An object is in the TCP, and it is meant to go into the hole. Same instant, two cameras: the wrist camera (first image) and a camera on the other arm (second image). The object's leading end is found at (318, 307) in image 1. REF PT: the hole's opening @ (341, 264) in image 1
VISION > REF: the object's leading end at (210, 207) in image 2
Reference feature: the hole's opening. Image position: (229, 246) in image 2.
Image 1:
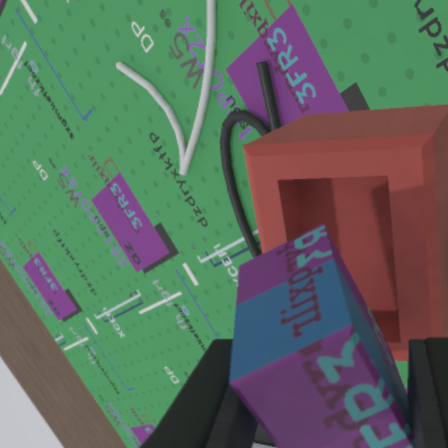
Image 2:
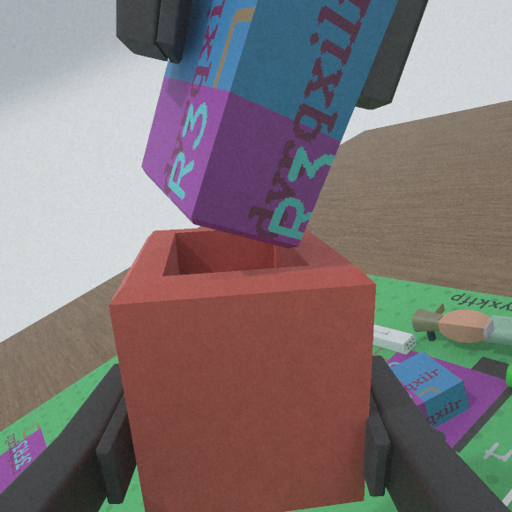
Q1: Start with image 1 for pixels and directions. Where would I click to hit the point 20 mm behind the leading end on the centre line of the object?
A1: (330, 371)

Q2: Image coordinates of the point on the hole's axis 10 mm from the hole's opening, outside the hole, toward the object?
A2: (325, 286)

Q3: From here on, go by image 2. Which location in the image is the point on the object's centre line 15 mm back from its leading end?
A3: (242, 106)

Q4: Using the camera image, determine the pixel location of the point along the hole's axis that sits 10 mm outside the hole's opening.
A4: (225, 185)

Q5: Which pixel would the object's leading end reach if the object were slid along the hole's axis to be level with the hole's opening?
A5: (214, 254)

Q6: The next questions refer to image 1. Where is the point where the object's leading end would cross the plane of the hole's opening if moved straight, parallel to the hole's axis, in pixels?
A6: (330, 290)

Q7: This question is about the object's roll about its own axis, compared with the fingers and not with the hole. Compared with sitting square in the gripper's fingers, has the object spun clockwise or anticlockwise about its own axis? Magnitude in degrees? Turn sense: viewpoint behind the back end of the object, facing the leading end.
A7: Anticlockwise, 24°

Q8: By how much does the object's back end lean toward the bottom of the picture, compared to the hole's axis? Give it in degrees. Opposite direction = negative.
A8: 1

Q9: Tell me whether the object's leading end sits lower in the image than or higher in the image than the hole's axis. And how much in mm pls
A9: Lower, 5.7 mm

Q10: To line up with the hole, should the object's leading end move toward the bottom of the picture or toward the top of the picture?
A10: Up

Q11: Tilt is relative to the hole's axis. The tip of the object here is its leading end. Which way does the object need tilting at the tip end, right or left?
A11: Right

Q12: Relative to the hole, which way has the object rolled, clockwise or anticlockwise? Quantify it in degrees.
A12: Anticlockwise, 19°

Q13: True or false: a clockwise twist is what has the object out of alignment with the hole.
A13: False
